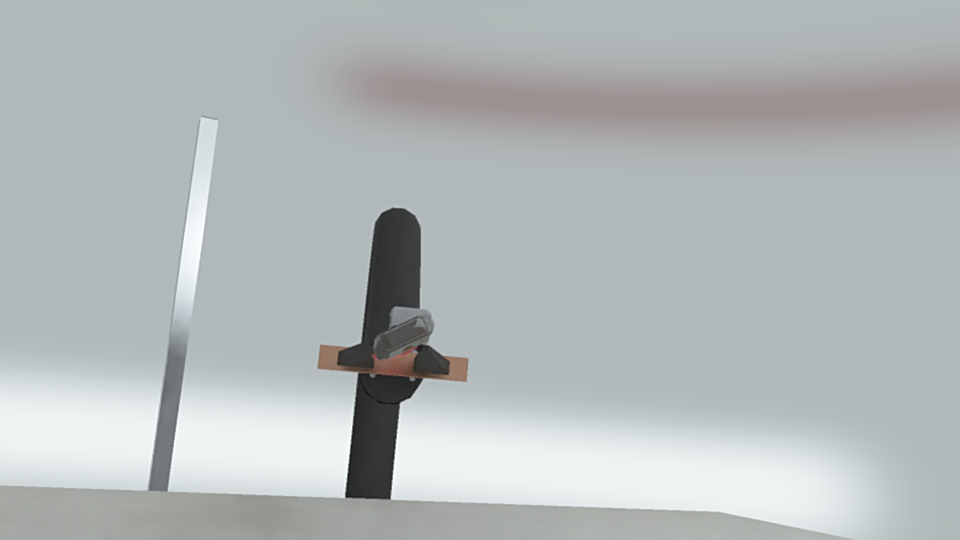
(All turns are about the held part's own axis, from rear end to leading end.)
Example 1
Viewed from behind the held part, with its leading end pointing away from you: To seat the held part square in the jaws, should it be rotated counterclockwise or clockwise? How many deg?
31° counterclockwise
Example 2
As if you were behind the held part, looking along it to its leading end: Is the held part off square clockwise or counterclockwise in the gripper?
clockwise
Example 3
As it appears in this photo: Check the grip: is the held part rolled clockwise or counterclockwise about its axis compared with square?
counterclockwise
